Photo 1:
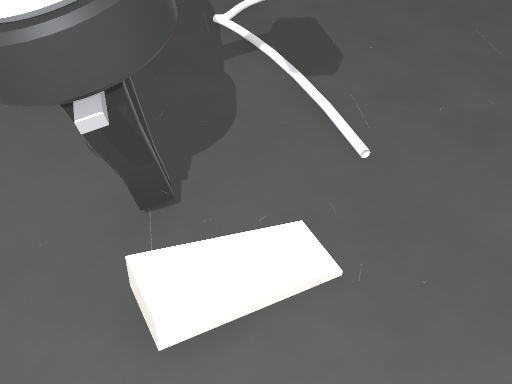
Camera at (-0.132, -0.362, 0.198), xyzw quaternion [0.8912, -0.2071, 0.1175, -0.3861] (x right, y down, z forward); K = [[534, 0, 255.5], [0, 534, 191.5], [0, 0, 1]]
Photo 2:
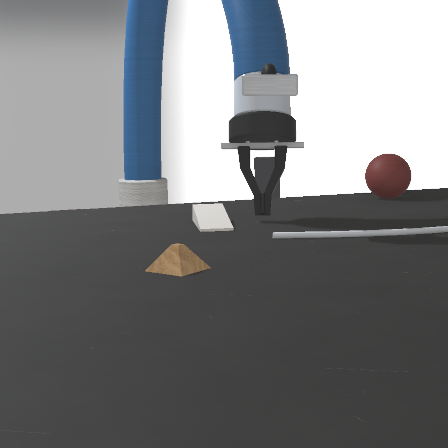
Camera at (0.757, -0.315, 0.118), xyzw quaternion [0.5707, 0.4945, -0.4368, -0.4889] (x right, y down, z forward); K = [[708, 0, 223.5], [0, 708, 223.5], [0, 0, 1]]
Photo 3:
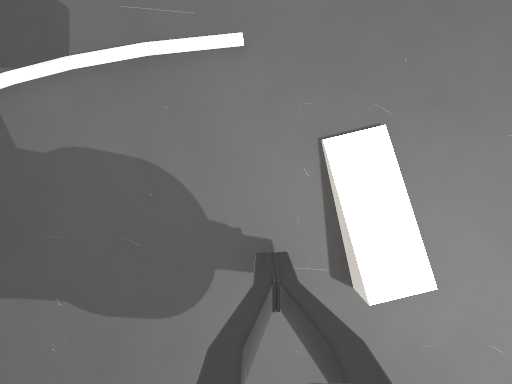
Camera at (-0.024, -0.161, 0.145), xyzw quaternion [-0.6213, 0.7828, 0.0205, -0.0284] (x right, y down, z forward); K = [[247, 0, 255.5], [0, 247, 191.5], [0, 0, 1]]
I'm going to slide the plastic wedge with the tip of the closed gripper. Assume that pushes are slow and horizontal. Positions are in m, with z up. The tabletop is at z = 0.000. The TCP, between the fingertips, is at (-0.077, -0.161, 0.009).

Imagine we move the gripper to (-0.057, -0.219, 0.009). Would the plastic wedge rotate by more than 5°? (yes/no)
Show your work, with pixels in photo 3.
The push goes from (271, 266) to (364, 209).
In photo 3, it goes mostly right.
The center of mass is at (377, 229).
The push's line passes above the center of mass.
Pushing right, above the center of mass, turns it clockwise.
Answer: yes
